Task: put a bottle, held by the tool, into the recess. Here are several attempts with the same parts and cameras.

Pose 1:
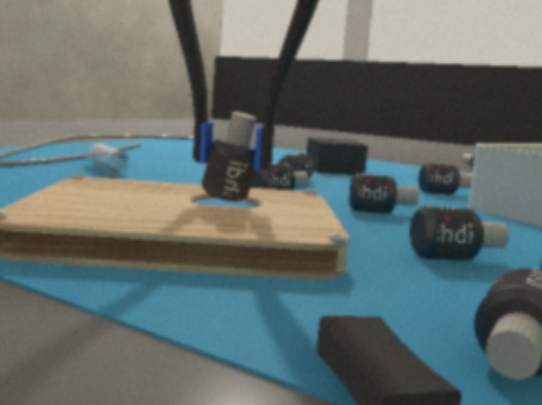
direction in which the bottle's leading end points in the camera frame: [-0.26, 0.95, 0.19]

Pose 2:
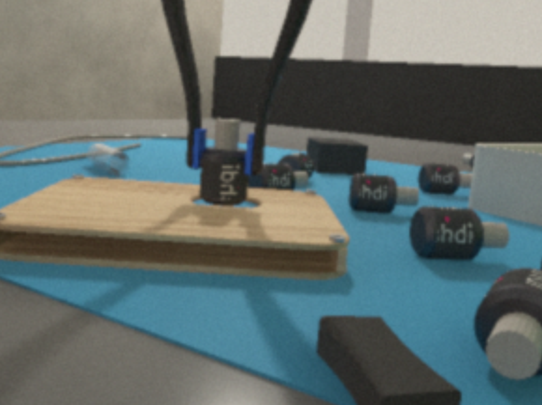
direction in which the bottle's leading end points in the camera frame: [-0.07, 0.99, 0.14]

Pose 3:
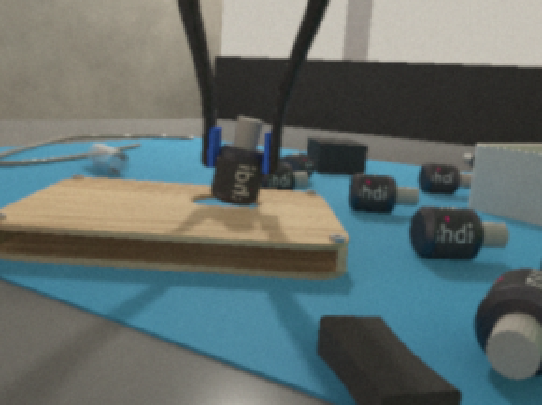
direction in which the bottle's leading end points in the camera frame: [-0.22, 0.96, 0.16]

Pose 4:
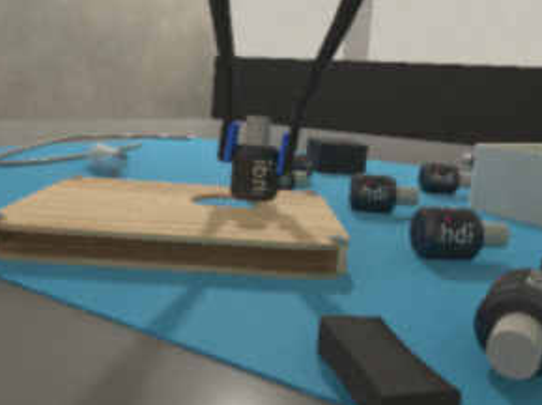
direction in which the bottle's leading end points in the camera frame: [-0.07, 0.99, 0.09]

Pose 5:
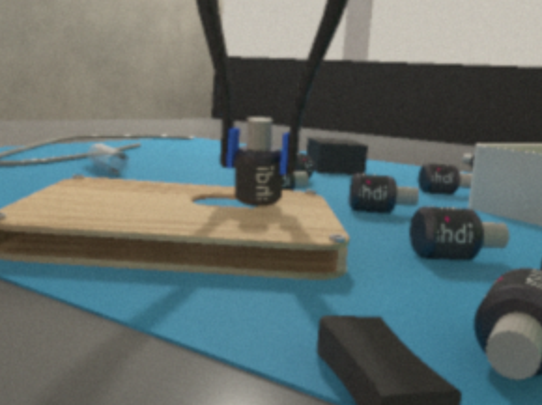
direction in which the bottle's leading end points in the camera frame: [-0.02, 0.97, 0.23]
